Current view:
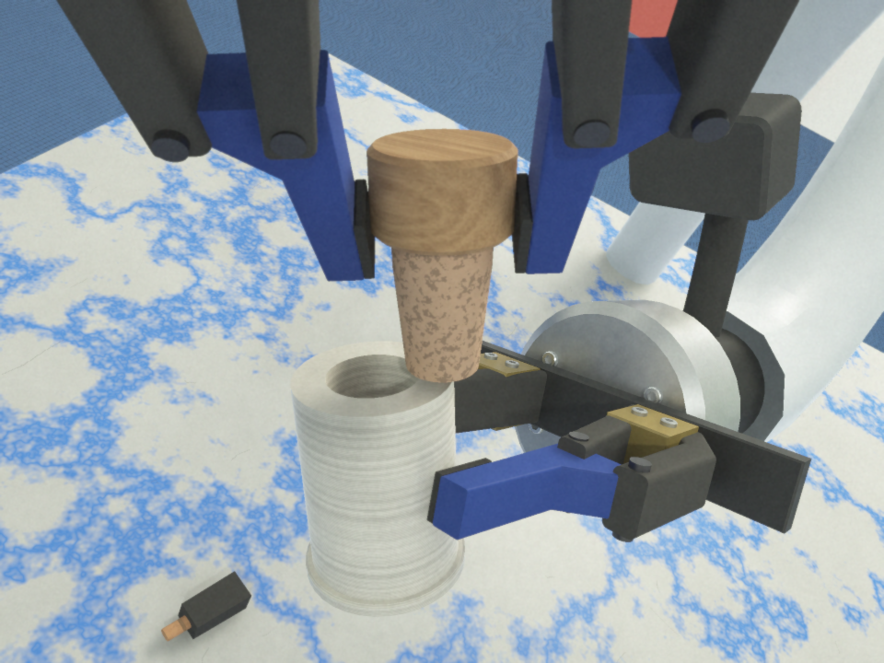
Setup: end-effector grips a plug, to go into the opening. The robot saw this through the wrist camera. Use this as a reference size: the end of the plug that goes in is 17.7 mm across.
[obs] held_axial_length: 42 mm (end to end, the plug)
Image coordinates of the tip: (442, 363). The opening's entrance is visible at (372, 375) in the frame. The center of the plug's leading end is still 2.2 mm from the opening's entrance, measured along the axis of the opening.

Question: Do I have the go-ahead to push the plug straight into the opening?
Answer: Not yet. Swing the plug's rear end 4° away from the viewer, pivoting on its tip. Move the plug 13.4 mm to the left and 1.1 mm away from the viewer. Then slide it straight in.
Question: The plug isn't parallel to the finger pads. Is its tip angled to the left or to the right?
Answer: left
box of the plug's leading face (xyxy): [406, 346, 478, 382]
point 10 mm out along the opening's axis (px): (369, 327)
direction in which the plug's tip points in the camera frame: [0.00, 0.89, 0.46]
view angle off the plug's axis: 60°
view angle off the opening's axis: 63°
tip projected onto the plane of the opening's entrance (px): (442, 373)
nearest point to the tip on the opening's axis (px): (371, 364)
